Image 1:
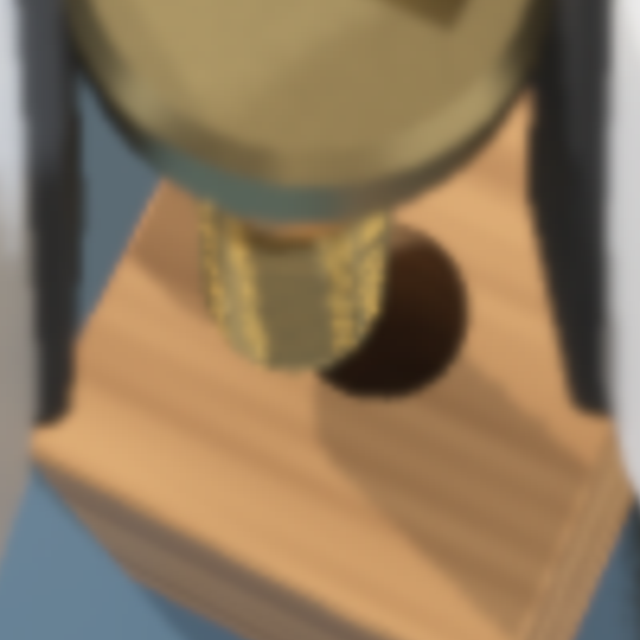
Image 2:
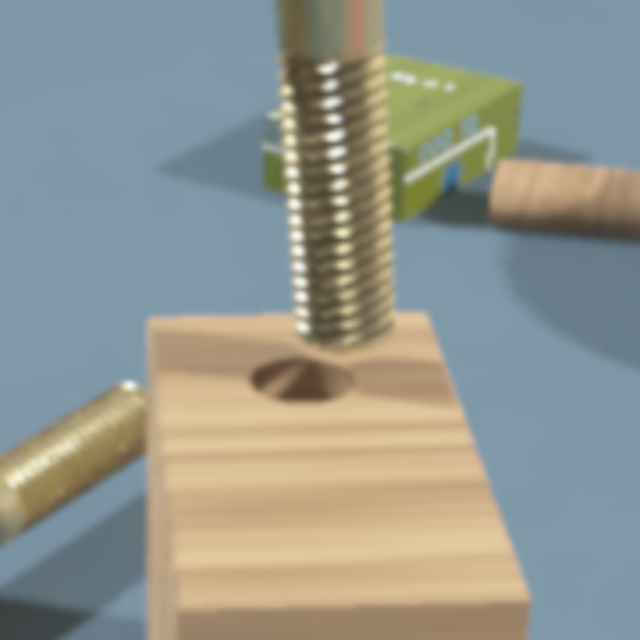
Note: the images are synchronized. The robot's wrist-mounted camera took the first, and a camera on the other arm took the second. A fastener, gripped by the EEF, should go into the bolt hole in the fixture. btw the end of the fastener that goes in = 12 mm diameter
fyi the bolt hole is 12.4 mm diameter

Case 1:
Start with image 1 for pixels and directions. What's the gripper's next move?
Swing the fastener's back end 5.5° left, pivoting on its lower end. Move the fastener 5.6 mm right and 0.5 mm down in the image. Then guide it straight in.
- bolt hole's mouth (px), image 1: (379, 309)
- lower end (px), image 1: (290, 285)
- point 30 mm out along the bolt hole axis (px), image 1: (349, 182)
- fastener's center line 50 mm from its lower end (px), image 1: (302, 51)
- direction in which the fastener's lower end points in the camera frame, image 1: [0.04, 0.44, 0.90]
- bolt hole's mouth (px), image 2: (301, 380)
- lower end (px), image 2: (345, 331)
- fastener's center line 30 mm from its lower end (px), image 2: (332, 87)
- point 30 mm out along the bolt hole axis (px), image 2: (311, 135)
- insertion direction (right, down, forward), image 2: [0.00, 0.85, 0.53]
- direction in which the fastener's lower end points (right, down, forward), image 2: [0.10, 0.83, 0.55]
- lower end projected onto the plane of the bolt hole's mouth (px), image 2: (343, 371)
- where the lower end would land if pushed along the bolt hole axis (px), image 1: (297, 304)
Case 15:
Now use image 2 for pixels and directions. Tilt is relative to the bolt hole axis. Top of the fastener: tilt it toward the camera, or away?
Away
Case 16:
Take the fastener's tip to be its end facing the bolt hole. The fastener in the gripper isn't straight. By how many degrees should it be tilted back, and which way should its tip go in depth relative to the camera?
2.2°, tip toward the camera
